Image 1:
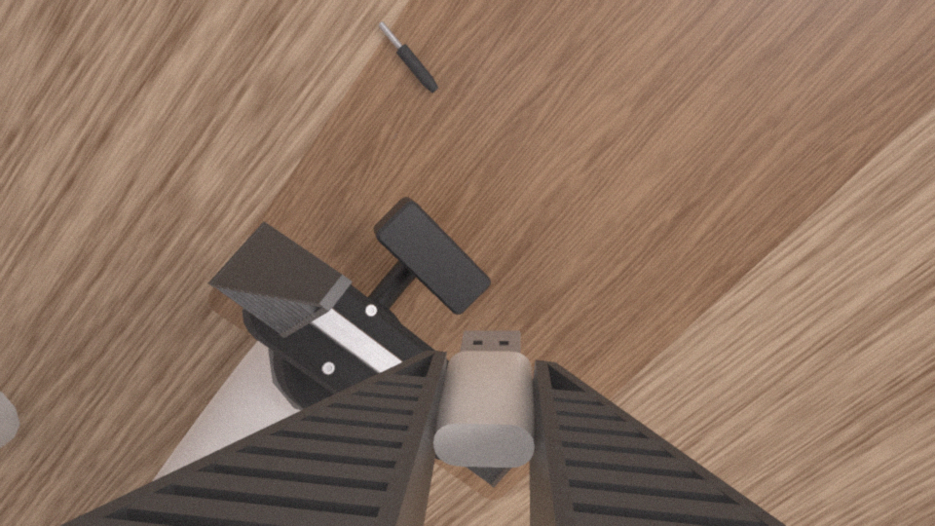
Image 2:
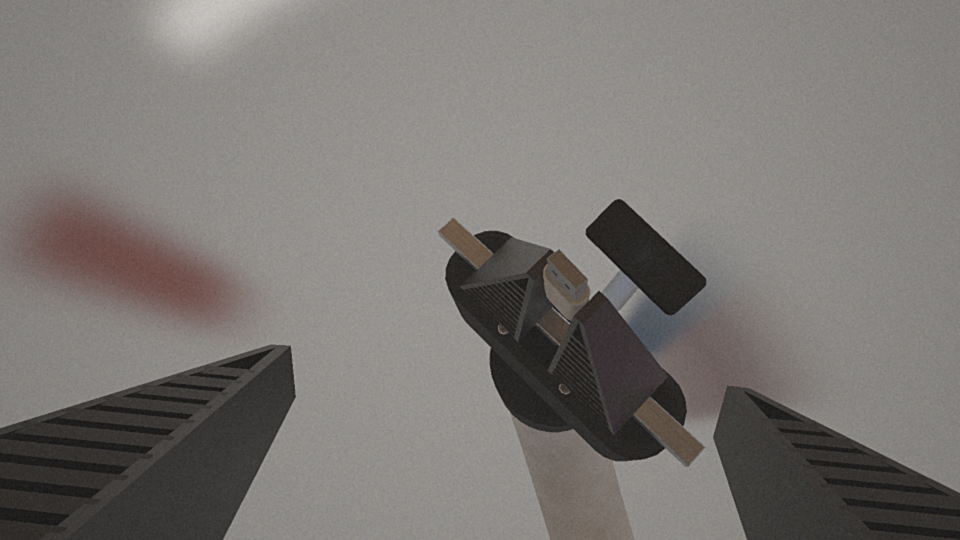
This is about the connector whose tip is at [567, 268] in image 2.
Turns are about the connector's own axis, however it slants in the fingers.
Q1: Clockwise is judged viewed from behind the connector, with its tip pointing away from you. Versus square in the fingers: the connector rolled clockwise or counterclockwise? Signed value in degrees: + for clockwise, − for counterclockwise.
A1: -5
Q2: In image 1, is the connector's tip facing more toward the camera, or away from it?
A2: Away
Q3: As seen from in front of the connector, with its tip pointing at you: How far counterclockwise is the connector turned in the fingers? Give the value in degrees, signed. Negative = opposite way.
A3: -5
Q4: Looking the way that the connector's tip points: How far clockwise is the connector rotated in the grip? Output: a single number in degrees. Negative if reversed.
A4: -5
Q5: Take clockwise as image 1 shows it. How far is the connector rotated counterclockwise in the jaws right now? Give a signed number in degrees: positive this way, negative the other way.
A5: 5
